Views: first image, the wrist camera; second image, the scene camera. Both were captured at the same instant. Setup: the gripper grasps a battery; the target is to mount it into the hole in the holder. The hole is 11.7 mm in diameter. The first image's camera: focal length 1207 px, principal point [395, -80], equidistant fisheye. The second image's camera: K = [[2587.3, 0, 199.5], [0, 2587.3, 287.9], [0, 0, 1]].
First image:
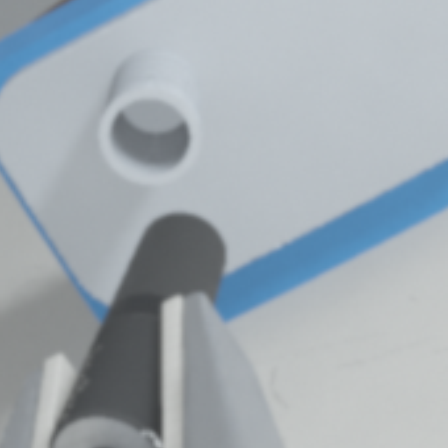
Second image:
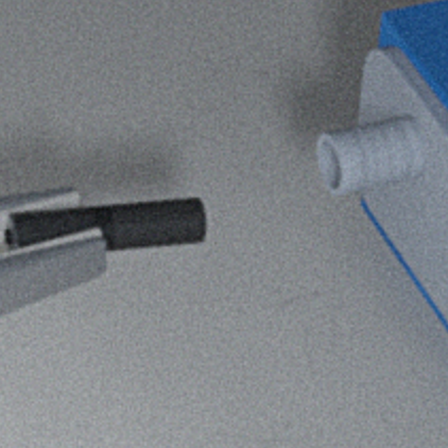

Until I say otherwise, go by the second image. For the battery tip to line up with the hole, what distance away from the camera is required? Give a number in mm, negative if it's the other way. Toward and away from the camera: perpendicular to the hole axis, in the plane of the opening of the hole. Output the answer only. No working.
-0.7
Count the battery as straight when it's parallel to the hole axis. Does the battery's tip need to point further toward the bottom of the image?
No
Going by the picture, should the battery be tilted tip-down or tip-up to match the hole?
tip-up
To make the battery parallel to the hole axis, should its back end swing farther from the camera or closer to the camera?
Closer
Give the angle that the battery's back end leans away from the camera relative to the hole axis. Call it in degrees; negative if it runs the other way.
+3
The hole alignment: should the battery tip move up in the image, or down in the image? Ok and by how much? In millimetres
5.9 mm up
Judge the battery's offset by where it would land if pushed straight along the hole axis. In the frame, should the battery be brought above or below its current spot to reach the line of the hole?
Above
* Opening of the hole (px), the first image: [150, 137]
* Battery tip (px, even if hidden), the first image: [183, 251]
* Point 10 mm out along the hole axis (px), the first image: [146, 161]
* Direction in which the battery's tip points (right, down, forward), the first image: [-0.01, -0.16, 0.99]
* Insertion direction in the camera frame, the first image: [-0.15, -0.16, 0.98]
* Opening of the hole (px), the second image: [330, 164]
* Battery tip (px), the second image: [200, 220]
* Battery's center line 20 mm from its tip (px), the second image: [115, 227]
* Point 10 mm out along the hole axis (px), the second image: [290, 173]
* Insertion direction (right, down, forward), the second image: [0.93, -0.22, 0.31]
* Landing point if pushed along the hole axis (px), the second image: [334, 189]
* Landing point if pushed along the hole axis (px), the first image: [187, 153]
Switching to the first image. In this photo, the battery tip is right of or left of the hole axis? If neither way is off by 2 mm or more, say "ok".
Right
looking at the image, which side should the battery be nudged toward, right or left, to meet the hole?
left
